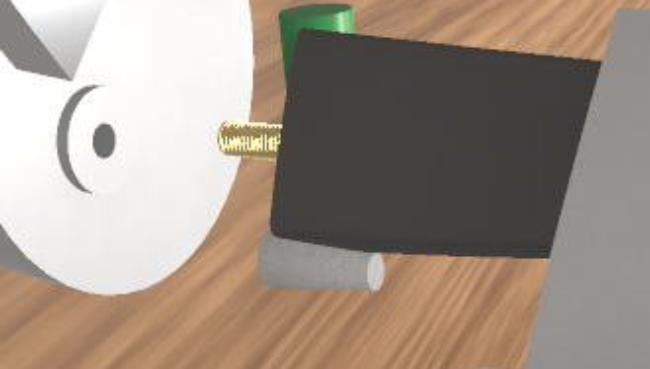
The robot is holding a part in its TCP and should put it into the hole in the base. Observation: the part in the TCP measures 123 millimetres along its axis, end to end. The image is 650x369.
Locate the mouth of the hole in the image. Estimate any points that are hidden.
[104, 140]

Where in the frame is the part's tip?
[227, 137]

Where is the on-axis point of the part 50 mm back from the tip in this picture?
[489, 160]

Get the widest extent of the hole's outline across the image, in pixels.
36 px

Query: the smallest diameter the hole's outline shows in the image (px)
23 px

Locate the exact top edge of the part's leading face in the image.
[228, 120]

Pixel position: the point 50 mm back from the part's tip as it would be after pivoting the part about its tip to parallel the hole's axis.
[489, 160]

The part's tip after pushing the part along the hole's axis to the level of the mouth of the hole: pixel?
[115, 125]

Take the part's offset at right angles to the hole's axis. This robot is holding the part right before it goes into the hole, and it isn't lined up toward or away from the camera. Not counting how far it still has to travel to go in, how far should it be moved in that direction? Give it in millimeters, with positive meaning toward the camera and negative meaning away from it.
+3 mm

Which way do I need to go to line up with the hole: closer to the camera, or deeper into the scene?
Closer to the camera.
